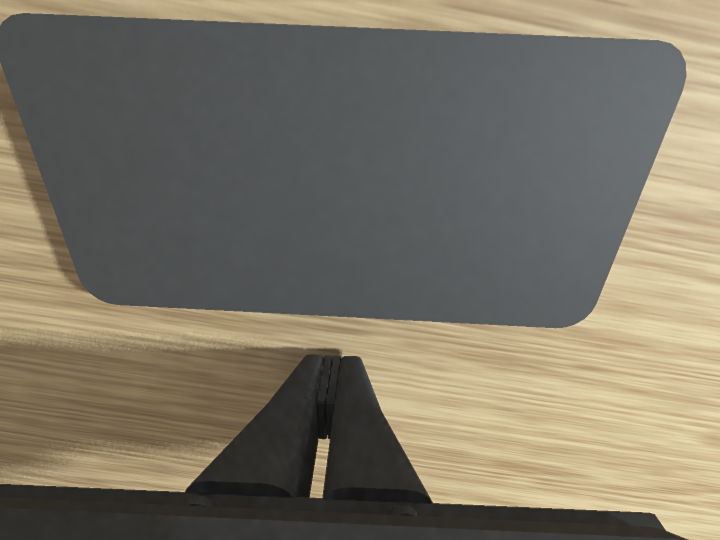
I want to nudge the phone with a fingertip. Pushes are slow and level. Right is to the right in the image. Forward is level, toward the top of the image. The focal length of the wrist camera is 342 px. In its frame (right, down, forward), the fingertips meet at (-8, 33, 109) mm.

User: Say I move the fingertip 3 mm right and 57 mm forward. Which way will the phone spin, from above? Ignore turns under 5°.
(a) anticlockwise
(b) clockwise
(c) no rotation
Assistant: c

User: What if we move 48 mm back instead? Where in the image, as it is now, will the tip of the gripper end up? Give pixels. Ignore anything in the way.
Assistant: (337, 468)
